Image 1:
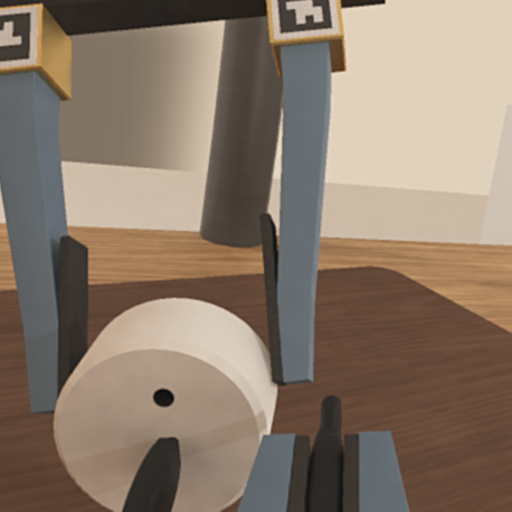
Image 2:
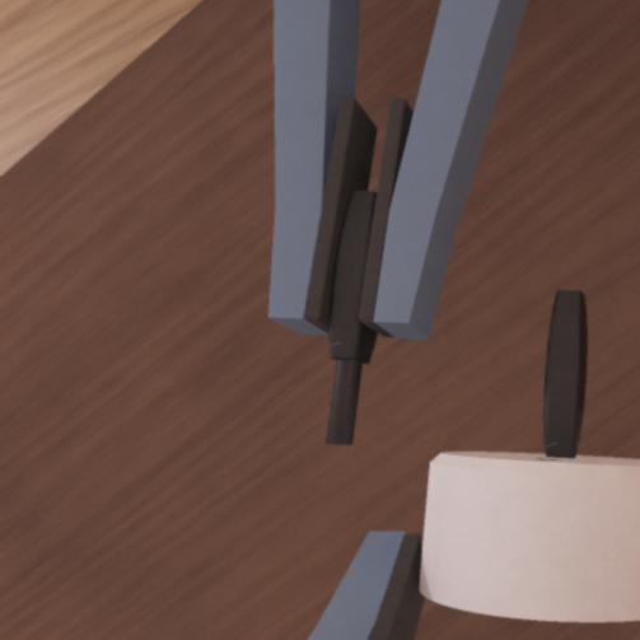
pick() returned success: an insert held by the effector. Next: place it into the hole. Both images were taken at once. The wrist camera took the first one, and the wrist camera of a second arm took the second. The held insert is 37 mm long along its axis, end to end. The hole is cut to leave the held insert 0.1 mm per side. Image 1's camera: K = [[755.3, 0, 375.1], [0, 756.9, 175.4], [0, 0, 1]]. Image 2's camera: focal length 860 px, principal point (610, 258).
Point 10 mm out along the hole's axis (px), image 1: (149, 429)
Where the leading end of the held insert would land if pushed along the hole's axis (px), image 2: (338, 447)
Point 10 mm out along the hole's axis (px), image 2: (554, 387)
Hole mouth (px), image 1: (163, 397)
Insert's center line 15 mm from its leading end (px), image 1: (328, 457)

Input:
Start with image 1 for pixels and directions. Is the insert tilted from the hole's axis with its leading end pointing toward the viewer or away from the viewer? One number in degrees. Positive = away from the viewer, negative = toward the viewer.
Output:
-2

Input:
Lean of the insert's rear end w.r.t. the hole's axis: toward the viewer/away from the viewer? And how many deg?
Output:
Away, 2°
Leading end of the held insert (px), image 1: (331, 403)
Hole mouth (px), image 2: (550, 459)
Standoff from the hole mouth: 0 mm
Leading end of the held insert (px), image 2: (339, 444)
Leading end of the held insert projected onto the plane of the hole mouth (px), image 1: (331, 402)
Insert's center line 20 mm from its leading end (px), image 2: (356, 308)

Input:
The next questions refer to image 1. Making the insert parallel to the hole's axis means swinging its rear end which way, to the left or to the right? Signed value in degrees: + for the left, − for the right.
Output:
1

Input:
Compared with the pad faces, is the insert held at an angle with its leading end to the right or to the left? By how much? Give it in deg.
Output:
0°
